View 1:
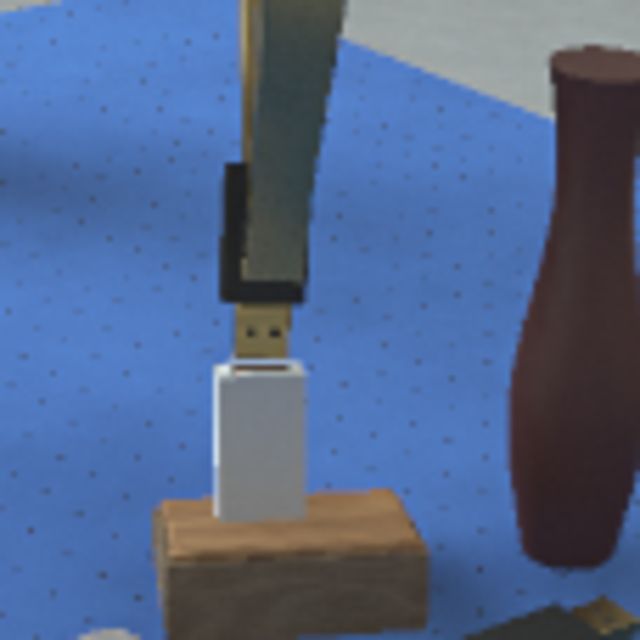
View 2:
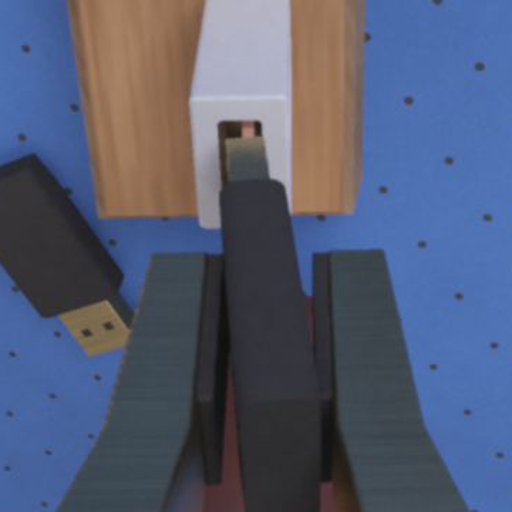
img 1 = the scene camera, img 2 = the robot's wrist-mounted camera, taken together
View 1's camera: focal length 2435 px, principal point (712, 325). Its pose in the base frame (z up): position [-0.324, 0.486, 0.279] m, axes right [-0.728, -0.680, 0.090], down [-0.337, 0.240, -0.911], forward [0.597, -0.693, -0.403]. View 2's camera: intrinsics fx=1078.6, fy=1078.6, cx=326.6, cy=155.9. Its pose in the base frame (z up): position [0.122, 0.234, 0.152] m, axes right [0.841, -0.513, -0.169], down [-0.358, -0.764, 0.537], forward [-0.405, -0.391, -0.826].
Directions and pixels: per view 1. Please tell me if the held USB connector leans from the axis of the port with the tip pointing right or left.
Left

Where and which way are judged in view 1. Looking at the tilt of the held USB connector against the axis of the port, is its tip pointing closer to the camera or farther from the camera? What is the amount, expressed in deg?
6° closer

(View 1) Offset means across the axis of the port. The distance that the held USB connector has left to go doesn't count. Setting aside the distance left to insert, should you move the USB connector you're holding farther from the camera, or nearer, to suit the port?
Nearer

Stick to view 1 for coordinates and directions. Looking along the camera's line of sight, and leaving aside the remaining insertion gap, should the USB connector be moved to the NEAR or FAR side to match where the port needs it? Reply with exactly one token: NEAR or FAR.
NEAR
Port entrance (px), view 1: (259, 368)
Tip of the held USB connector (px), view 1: (260, 357)
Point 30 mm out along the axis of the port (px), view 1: (258, 232)
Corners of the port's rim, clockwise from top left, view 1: (228, 366), (287, 364), (290, 370), (231, 372)
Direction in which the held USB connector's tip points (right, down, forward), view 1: [-0.05, 0.99, 0.11]
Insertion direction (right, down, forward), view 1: [-0.04, 0.97, 0.23]
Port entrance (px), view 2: (241, 165)
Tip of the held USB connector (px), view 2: (246, 178)
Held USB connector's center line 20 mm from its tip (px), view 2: (260, 294)
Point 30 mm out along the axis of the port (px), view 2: (229, 338)
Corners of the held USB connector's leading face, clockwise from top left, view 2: (225, 137), (264, 135), (267, 216), (230, 219)
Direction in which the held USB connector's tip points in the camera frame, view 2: [-0.13, -0.58, 0.80]
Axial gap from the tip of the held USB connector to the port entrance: 2.2 mm
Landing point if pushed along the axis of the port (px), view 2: (247, 167)
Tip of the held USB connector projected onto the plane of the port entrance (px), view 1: (260, 367)
